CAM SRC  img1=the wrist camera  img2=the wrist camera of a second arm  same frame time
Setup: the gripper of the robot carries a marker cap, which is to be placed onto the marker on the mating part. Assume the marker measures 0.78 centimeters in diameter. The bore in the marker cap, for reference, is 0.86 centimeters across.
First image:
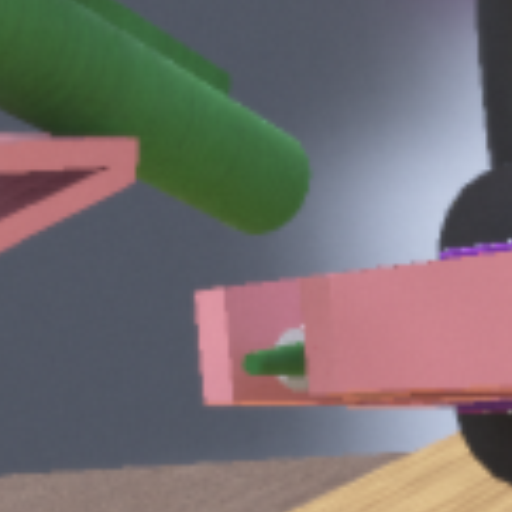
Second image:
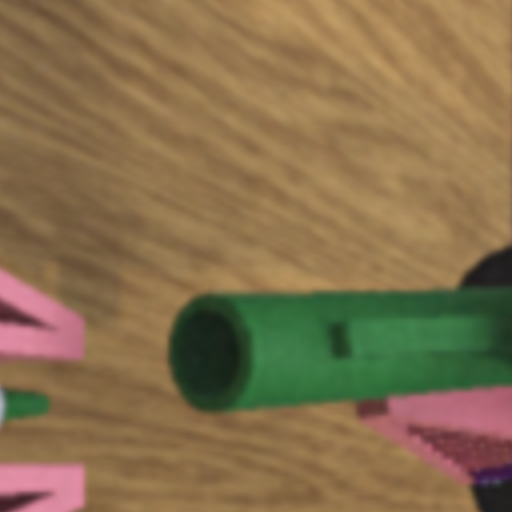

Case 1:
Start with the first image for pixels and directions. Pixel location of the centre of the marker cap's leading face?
[263, 182]

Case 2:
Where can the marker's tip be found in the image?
[251, 363]

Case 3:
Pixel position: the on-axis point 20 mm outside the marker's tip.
[146, 373]

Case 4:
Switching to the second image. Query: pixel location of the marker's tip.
[40, 404]

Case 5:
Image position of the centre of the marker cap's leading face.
[207, 353]

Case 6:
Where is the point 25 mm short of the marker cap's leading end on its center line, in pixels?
[369, 344]

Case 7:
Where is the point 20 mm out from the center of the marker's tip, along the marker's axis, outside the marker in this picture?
[148, 402]

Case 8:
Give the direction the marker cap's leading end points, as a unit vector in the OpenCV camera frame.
[-0.67, 0.08, -0.74]

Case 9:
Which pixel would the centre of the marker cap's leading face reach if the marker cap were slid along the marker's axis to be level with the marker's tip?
[200, 353]

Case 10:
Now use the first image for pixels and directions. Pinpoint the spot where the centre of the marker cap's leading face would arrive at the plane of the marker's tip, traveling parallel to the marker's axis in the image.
[270, 183]

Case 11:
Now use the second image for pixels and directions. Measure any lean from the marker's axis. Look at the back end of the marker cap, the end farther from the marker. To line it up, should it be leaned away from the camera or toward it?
Away

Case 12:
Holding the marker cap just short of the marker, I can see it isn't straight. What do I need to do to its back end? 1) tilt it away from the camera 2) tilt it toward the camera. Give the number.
1

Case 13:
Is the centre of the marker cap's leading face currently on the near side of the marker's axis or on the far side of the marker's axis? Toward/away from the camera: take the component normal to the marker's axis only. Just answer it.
near side

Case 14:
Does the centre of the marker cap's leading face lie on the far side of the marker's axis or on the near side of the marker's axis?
near side

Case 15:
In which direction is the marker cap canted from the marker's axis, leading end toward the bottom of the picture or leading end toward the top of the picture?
down

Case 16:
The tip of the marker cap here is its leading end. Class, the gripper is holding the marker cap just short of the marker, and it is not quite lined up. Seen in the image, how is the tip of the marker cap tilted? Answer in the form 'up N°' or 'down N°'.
down 3°

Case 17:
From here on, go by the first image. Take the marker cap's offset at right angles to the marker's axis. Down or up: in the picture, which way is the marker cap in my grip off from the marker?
up
